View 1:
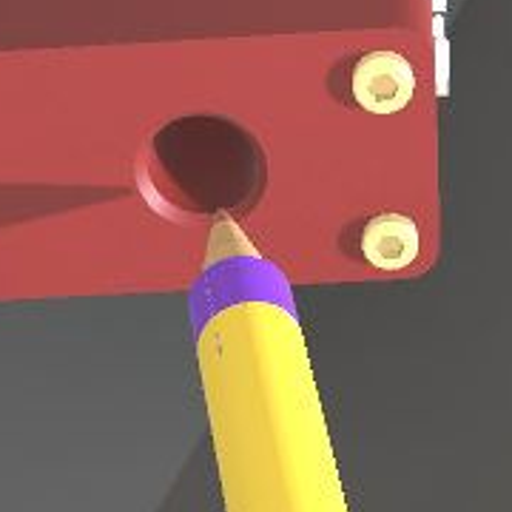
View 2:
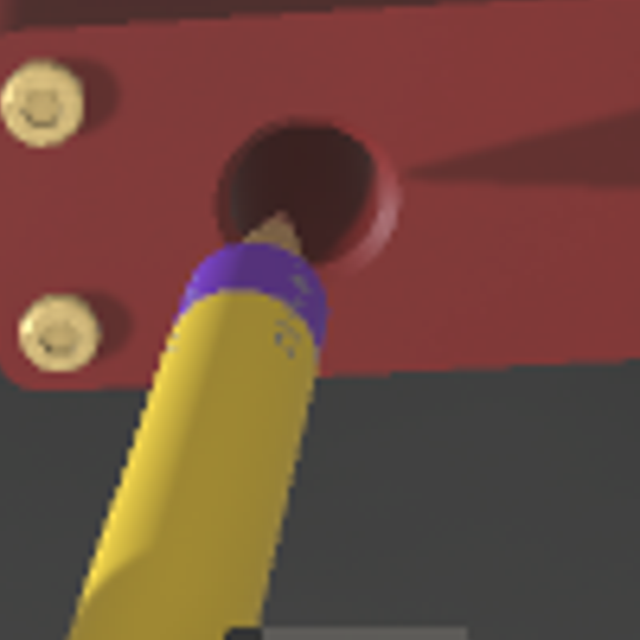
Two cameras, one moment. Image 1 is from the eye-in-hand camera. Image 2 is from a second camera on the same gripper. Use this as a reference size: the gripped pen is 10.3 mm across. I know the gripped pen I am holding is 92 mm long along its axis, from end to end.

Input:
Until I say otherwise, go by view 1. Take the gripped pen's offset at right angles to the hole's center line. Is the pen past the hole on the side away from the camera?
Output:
Yes

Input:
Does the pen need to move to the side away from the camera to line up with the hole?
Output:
No

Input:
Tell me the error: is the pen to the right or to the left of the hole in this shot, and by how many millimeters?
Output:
To the right, 2.5 millimeters

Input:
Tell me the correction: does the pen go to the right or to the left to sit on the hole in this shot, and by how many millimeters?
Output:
To the left, 2.5 millimeters

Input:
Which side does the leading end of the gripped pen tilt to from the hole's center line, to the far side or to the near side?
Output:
far side

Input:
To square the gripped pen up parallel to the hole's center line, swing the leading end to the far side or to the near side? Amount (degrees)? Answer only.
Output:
2 degrees to the near side

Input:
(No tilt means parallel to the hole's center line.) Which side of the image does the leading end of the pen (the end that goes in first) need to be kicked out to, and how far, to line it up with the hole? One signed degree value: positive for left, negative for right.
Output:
-9°
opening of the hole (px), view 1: [201, 171]
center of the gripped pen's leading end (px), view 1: [220, 212]
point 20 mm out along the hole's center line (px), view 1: [190, 280]
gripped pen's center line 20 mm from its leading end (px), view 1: [244, 322]
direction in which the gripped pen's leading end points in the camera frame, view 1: [-0.16, -0.73, 0.67]
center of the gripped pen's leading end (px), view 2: [282, 218]
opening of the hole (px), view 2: [306, 202]
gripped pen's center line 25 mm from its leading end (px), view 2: [240, 364]
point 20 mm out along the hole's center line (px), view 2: [324, 309]
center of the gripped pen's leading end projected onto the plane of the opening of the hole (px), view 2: [277, 188]
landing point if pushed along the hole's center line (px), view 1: [223, 181]

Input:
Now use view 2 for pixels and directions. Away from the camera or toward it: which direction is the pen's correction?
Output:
Away from the camera.

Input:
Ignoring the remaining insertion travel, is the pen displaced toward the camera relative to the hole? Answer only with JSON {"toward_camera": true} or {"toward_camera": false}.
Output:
{"toward_camera": true}

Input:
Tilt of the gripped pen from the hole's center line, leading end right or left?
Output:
right

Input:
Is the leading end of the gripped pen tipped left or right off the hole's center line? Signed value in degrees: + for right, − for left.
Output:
10
